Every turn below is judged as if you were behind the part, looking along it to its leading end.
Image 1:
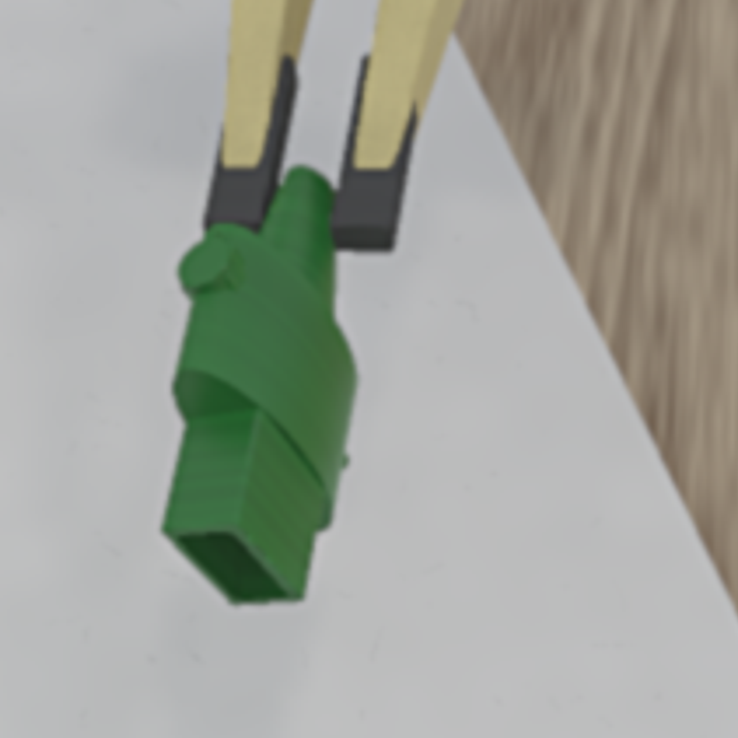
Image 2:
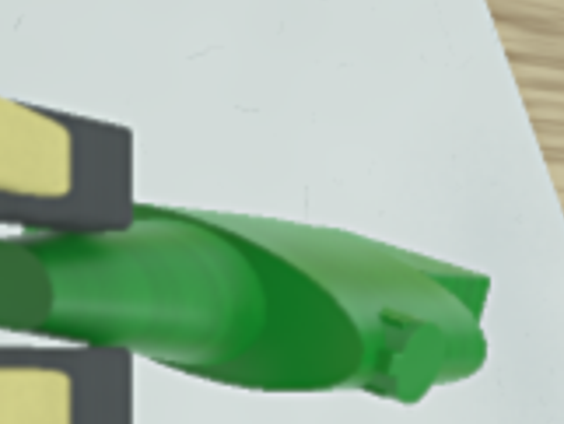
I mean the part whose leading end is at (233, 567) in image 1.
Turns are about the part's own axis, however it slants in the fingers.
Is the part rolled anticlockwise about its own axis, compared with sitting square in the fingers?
no
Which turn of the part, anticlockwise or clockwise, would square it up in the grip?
anticlockwise
